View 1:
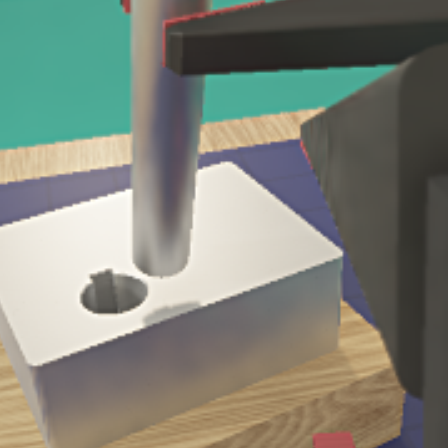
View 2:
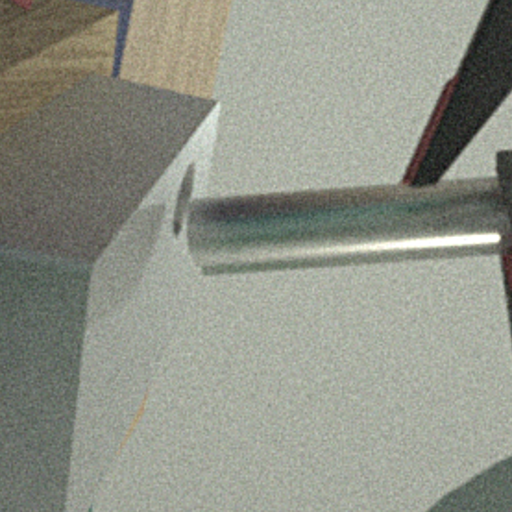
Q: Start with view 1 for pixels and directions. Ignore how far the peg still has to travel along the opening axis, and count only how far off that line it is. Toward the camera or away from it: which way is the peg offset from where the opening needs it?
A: Away
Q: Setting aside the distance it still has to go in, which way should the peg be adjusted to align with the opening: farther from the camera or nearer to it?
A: Nearer
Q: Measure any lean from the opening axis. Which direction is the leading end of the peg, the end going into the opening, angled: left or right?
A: left
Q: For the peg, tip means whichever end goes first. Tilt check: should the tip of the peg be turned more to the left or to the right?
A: right
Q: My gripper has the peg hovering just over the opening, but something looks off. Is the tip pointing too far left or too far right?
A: Too far left.
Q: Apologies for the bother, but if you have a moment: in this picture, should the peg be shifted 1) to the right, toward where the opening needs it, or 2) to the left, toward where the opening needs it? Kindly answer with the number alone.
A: 2
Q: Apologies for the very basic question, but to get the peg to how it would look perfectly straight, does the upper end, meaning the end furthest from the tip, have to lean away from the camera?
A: Yes
